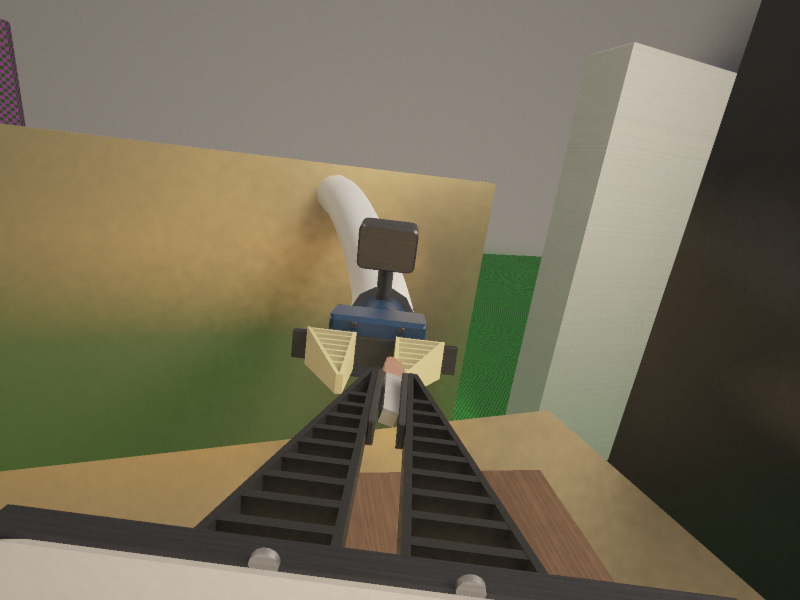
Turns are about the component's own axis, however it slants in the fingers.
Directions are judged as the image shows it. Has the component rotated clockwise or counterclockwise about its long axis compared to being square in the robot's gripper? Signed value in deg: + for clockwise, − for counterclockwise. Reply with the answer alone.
15
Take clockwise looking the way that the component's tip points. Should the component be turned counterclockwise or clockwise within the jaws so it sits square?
counterclockwise
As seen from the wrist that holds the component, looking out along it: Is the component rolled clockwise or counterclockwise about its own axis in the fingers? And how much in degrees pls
clockwise, 15 degrees
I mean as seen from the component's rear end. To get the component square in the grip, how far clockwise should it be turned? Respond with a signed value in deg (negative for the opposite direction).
-15
